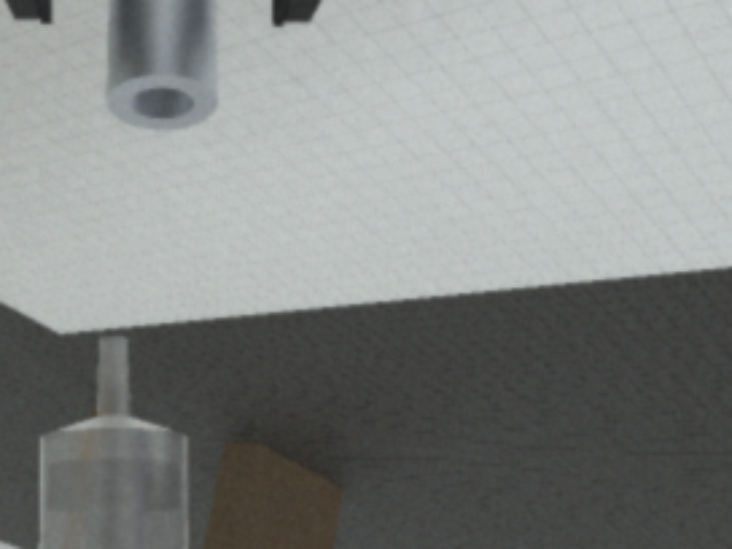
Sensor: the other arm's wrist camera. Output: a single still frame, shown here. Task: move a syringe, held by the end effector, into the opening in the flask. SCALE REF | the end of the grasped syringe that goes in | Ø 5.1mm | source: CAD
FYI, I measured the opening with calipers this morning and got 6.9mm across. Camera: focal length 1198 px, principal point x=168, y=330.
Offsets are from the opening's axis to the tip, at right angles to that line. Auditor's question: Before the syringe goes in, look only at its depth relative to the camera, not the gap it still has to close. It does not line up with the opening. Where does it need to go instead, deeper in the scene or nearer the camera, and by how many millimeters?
Nearer the camera, 54 mm
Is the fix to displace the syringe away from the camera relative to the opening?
No
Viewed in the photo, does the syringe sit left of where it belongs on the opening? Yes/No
Yes
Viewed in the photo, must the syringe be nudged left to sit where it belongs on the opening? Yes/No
No
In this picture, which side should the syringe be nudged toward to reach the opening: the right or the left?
It should be nudged toward the right.
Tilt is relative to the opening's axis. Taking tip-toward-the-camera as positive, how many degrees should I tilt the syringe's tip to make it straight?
-5 degrees
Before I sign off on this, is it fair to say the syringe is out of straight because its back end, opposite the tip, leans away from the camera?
Yes
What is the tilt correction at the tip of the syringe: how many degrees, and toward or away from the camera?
5° away from the camera
